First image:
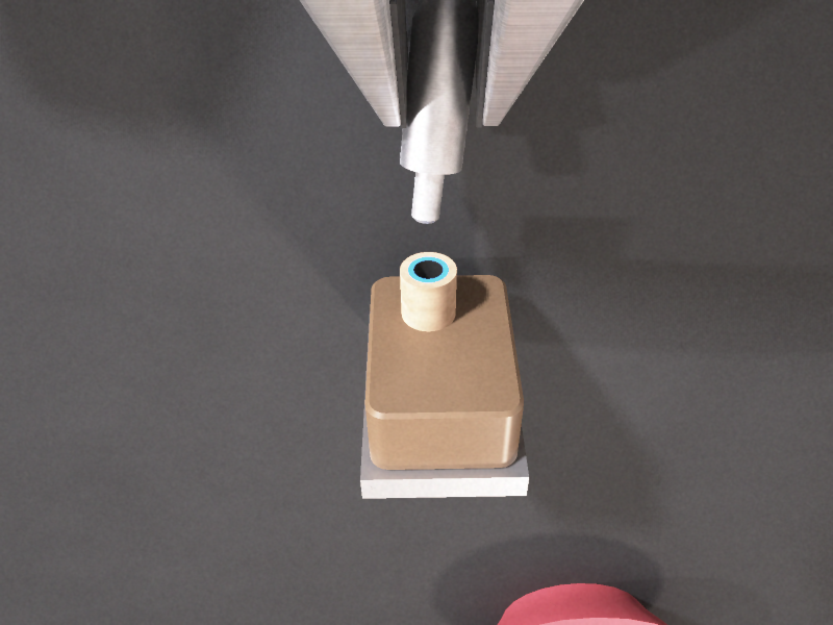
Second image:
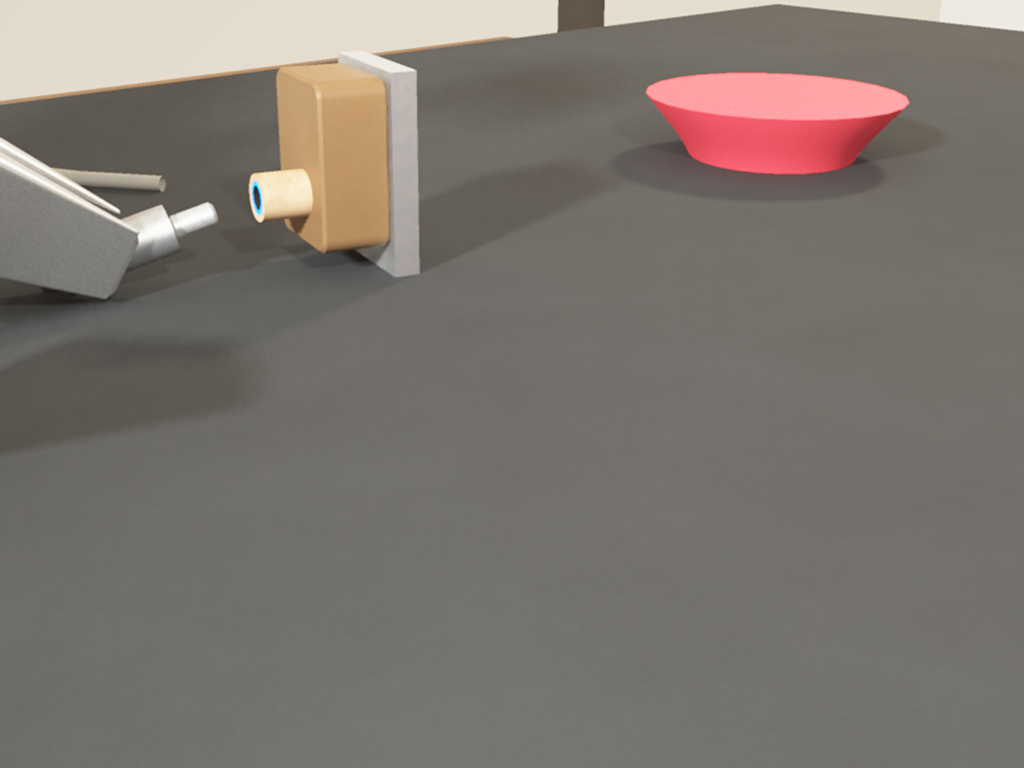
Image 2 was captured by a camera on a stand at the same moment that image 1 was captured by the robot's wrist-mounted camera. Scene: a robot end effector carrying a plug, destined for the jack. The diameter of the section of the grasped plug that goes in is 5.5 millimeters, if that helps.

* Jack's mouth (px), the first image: (428, 269)
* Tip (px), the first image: (424, 220)
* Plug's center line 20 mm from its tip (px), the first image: (436, 117)
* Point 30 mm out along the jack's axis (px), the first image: (427, 138)
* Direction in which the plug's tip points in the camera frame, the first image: [-0.10, 0.89, 0.44]
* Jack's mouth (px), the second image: (257, 197)
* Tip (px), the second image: (215, 212)
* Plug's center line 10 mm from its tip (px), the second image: (175, 226)
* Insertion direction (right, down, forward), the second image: [0.89, -0.16, 0.43]
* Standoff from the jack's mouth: 11 mm
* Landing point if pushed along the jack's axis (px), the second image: (258, 207)
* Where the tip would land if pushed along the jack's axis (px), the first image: (425, 262)
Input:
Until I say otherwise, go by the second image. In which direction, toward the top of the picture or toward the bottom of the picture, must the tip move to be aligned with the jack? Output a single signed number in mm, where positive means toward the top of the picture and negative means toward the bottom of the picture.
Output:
+2
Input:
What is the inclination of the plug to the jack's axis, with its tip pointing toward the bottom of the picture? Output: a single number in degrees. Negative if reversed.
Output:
-14
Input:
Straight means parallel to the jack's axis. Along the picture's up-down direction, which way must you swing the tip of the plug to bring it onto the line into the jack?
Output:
Downward
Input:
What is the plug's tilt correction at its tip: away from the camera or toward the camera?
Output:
The tip needs 11° away from the camera.
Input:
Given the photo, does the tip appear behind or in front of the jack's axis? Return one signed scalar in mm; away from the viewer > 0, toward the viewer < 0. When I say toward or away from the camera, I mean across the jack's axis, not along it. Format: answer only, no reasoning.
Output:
0
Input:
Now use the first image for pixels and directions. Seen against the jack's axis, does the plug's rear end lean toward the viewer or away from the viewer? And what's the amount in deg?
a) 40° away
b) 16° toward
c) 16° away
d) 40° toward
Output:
c
